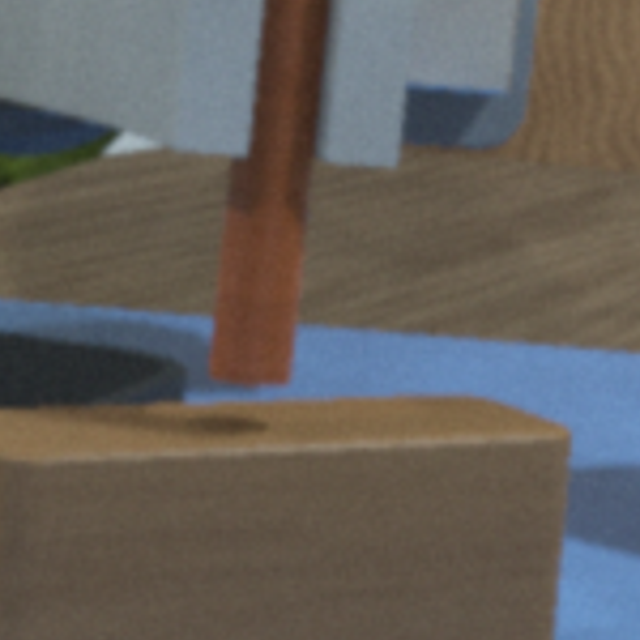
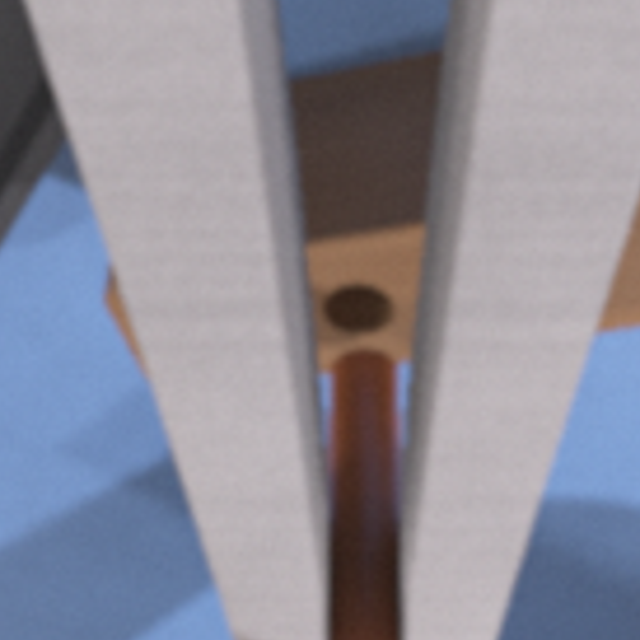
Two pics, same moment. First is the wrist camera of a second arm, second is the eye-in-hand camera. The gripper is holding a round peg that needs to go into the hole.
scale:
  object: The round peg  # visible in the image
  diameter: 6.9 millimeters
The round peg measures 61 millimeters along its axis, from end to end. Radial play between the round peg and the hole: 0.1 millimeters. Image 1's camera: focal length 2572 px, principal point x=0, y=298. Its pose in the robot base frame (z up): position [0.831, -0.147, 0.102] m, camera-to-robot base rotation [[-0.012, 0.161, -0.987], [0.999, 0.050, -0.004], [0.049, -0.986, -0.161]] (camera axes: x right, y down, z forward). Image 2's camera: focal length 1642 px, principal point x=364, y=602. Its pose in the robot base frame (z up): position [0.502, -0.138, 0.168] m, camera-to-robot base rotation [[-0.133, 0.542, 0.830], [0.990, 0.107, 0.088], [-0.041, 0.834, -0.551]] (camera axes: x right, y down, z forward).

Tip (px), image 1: x=249, y=378
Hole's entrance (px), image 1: x=227, y=424
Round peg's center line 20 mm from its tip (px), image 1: x=274, y=138
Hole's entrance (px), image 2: x=358, y=309
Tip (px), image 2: x=364, y=372
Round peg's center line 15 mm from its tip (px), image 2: x=364, y=495
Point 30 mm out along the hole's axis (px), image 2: x=343, y=566
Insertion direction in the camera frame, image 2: [0.04, -0.83, 0.55]
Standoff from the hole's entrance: 4.7 mm
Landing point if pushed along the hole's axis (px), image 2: x=366, y=336
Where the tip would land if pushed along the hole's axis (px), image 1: x=245, y=434
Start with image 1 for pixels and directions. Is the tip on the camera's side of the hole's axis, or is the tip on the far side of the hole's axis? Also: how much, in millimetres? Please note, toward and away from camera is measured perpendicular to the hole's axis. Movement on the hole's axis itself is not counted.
3.5 mm to the camera's side
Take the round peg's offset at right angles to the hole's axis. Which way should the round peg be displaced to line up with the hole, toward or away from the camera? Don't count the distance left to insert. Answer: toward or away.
away
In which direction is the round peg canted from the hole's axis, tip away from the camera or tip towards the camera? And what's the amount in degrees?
1 degree towards
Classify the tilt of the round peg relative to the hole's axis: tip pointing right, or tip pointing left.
Left
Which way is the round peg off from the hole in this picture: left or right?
right
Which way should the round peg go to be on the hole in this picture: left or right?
left
